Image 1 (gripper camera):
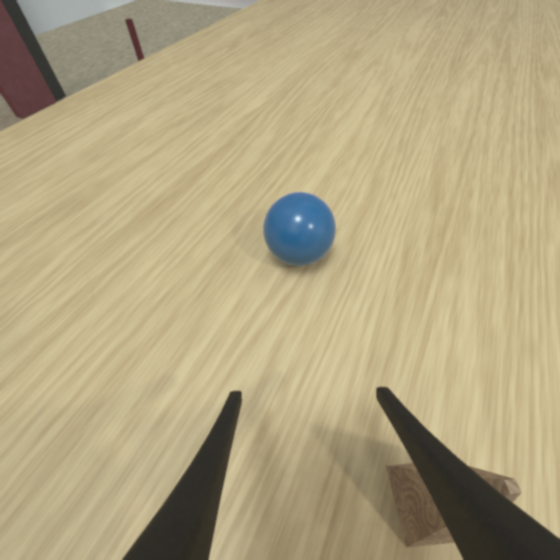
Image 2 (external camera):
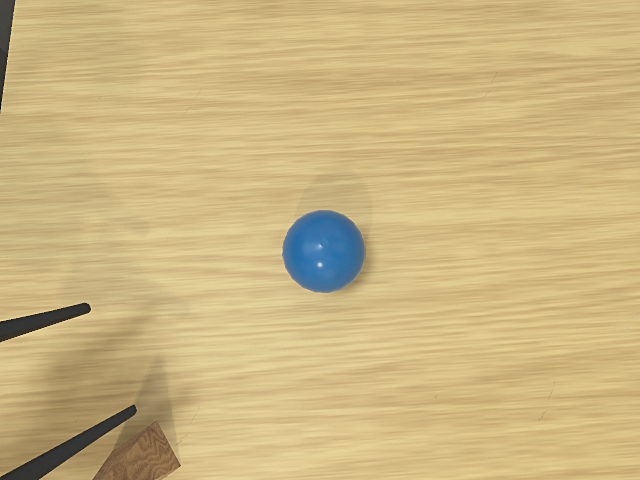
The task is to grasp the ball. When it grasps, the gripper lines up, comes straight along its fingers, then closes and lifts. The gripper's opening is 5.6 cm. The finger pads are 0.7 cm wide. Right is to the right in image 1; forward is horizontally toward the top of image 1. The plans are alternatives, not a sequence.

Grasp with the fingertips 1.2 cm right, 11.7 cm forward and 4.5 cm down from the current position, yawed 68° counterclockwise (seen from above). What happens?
A finger hits the ball on the way in.

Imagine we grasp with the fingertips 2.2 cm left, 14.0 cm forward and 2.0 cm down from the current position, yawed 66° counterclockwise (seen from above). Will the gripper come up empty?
Yes

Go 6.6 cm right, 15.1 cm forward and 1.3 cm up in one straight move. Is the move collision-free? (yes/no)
yes

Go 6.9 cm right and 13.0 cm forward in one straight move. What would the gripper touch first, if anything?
Nothing
